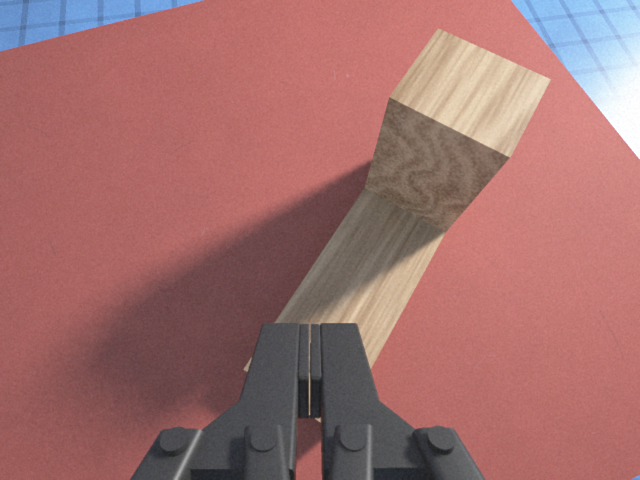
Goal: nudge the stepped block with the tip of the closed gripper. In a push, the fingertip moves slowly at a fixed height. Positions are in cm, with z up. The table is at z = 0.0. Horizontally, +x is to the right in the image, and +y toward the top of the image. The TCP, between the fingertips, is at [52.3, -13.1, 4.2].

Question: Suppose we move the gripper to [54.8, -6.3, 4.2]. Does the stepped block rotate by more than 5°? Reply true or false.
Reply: true

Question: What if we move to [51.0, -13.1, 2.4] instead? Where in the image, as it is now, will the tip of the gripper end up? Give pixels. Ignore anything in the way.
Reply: [267, 349]

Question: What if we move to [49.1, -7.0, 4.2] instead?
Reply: [210, 144]
